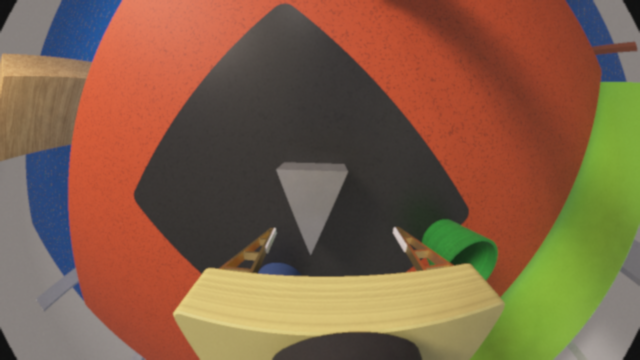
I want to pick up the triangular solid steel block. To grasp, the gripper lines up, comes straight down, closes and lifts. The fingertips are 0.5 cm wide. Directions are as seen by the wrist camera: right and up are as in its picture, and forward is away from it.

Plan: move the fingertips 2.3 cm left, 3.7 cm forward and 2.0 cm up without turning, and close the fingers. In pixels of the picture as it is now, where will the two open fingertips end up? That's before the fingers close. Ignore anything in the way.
(260, 201) and (358, 201)

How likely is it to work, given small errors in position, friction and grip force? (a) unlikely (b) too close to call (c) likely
a

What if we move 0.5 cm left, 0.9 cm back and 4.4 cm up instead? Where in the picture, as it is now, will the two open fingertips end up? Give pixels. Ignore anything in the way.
(266, 177) and (392, 177)

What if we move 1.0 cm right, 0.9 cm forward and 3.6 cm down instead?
(290, 267) and (397, 265)

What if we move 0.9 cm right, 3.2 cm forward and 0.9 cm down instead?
(291, 233) and (390, 231)

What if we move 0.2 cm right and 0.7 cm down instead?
(278, 239) and (394, 238)
